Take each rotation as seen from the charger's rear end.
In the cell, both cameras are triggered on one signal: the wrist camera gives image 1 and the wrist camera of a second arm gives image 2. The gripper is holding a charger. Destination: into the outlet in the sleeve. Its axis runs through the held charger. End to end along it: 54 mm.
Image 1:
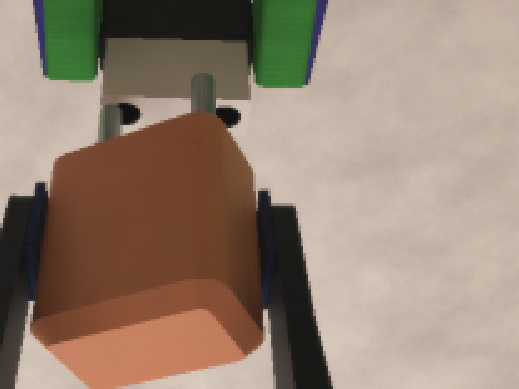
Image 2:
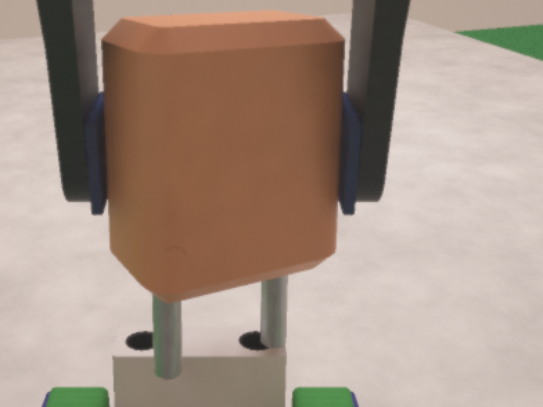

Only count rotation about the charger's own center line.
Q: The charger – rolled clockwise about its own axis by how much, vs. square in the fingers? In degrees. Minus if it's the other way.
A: -27

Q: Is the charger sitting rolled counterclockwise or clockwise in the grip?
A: counterclockwise

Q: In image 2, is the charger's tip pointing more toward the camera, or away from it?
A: away
